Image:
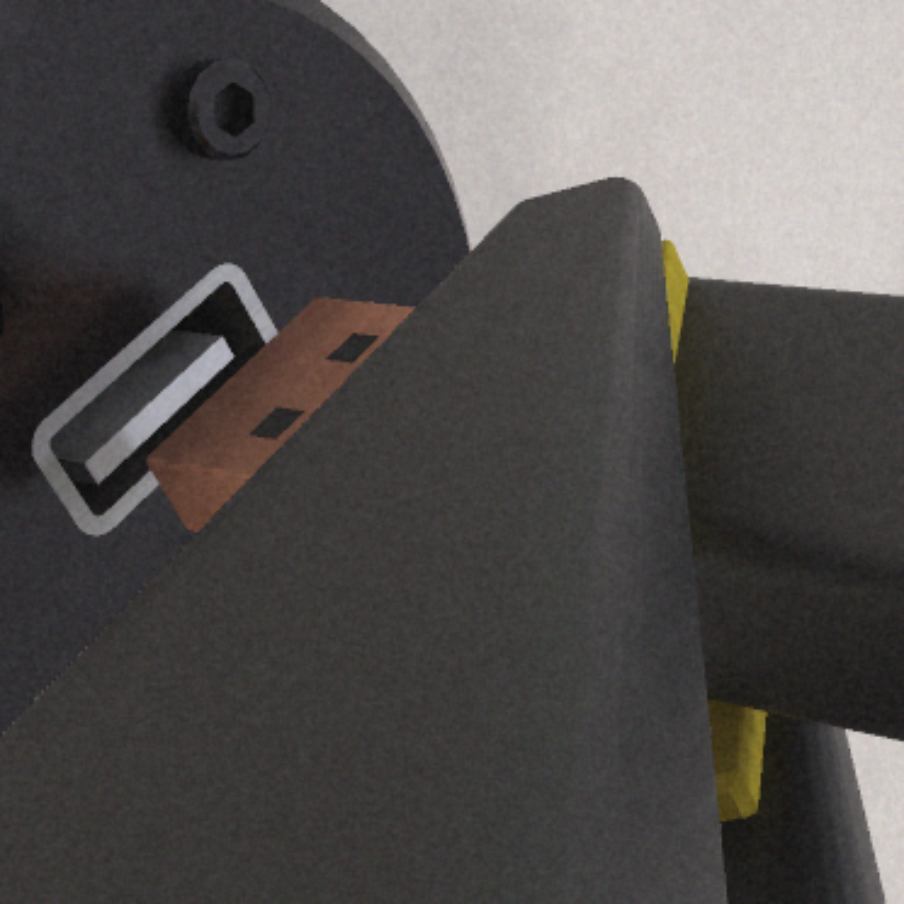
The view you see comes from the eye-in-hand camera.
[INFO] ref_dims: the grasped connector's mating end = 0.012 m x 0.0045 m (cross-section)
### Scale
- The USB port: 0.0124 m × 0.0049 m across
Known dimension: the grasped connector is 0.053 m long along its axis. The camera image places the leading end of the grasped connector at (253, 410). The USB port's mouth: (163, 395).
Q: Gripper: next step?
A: It's lined up and straight, so slide it straight in.

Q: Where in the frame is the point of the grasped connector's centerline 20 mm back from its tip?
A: (570, 458)

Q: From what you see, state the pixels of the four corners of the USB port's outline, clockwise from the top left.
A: (45, 441), (227, 277), (271, 354), (96, 520)

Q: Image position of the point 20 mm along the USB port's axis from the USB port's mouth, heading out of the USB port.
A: (460, 440)

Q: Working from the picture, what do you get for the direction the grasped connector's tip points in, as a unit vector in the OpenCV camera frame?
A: [-0.83, -0.05, 0.55]

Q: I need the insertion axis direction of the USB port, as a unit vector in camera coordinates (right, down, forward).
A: [-0.83, -0.05, 0.55]

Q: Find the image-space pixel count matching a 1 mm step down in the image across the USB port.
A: 20.9

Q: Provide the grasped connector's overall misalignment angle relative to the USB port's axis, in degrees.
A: 0
